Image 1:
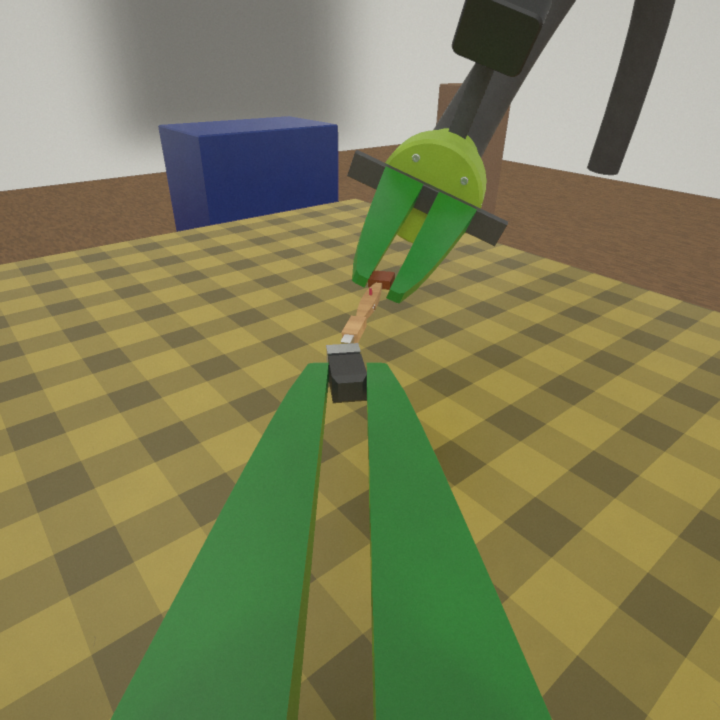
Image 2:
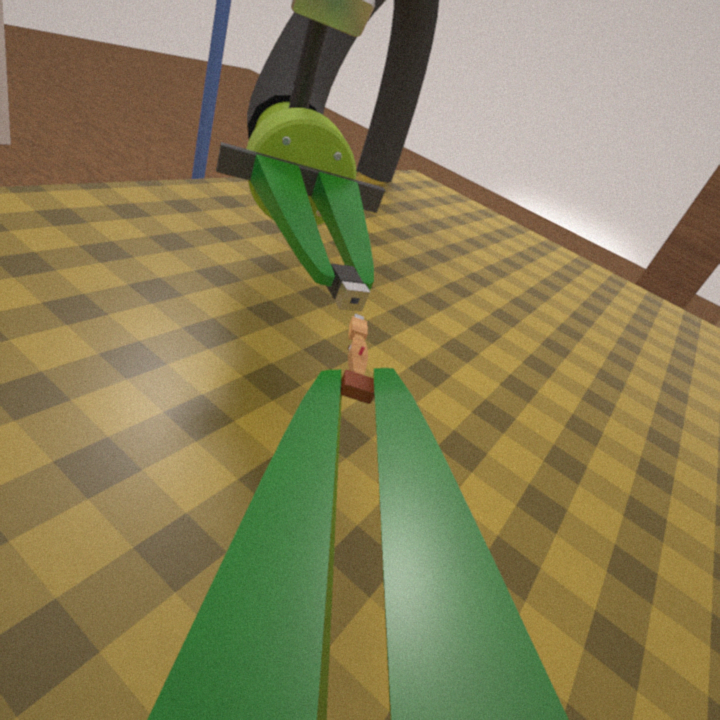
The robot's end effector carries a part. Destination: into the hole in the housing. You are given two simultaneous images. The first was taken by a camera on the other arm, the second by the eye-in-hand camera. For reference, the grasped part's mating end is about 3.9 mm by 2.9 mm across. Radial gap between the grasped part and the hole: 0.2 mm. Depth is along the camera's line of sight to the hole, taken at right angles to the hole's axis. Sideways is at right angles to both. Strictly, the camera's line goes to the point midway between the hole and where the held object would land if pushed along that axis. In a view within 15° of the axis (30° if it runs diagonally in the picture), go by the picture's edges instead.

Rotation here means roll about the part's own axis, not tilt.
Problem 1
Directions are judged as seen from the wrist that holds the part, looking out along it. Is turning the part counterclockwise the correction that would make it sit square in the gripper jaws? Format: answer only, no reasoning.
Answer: Yes
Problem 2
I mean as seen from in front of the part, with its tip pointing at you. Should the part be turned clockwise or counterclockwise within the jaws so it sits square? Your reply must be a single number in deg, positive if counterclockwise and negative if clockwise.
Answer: -23.1
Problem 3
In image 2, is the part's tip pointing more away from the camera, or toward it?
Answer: Away
